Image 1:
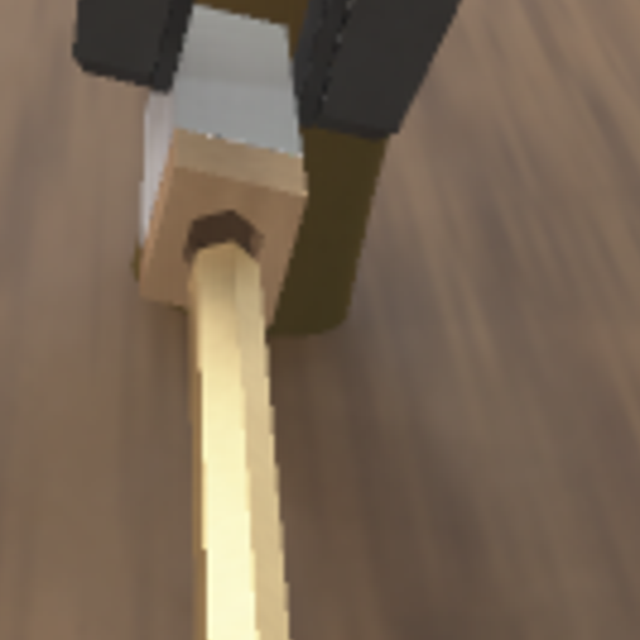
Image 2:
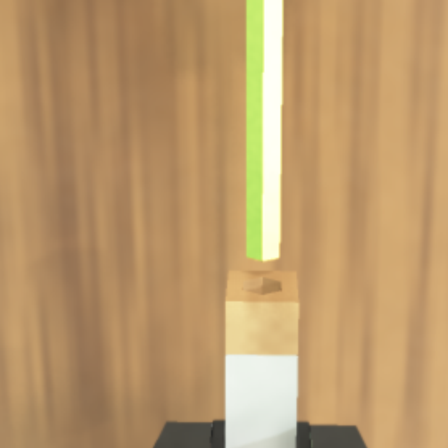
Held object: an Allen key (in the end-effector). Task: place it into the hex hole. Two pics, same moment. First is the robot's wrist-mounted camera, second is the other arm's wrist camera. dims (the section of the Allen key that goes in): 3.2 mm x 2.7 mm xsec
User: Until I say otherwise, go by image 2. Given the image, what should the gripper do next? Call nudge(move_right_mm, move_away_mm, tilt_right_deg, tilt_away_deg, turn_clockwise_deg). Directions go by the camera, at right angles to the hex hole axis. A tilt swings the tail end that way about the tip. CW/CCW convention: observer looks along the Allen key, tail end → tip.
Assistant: nudge(0.0, 0.0, 0, 0, 0)
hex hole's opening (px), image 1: [222, 247]
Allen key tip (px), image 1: [223, 272]
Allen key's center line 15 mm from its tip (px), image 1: [231, 431]
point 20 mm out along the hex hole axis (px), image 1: [232, 459]
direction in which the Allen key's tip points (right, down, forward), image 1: [0.02, -0.28, 0.96]
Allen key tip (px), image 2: [262, 255]
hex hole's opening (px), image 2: [262, 285]
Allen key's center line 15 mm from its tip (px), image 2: [263, 81]
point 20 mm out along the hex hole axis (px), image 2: [264, 53]
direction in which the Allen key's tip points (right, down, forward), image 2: [0.00, 0.97, 0.26]
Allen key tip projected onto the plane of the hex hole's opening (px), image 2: [262, 285]
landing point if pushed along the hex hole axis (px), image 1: [222, 246]
